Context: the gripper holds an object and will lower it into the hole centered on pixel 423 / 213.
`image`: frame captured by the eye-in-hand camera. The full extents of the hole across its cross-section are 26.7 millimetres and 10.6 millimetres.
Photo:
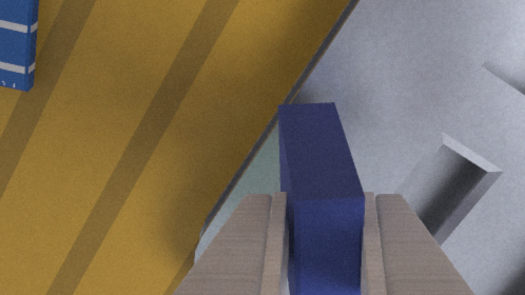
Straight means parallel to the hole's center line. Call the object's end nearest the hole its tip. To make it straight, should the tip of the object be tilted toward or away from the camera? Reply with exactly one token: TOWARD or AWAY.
AWAY
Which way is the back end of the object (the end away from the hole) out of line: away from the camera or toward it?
Away from the camera
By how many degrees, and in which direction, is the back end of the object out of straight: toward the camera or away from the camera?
5°, away from the camera
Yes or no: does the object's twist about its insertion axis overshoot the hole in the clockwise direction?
No
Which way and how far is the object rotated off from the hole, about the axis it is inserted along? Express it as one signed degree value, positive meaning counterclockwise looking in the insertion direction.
+33°
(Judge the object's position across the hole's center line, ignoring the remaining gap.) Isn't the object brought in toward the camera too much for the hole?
Yes
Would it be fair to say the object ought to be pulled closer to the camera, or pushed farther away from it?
pushed
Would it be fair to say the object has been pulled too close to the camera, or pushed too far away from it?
pulled
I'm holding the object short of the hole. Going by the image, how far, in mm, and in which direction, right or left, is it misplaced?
20 mm, left
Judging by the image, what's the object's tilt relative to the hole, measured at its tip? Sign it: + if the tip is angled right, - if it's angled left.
-5°
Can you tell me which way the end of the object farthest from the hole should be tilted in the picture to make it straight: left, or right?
Left
